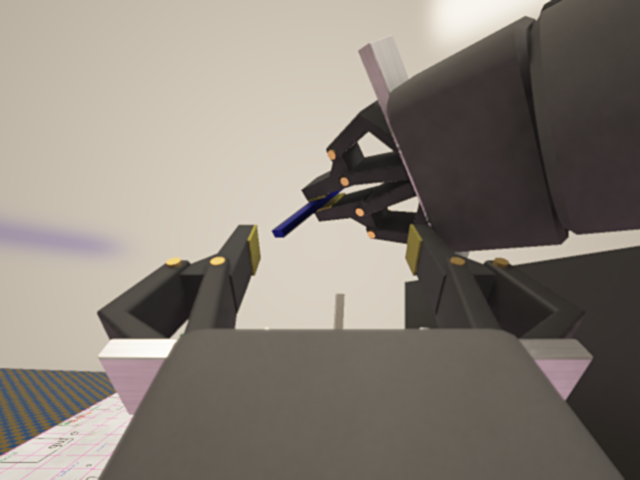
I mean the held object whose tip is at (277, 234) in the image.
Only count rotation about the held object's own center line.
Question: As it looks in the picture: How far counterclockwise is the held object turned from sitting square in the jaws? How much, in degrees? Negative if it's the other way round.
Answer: -6.3

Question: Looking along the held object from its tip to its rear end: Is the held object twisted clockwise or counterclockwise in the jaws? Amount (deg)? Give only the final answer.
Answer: 6.3 degrees clockwise

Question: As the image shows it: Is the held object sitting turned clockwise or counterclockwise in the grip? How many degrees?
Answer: 6.3 degrees clockwise

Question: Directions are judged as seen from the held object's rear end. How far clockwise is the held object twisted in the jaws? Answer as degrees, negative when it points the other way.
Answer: -6.3
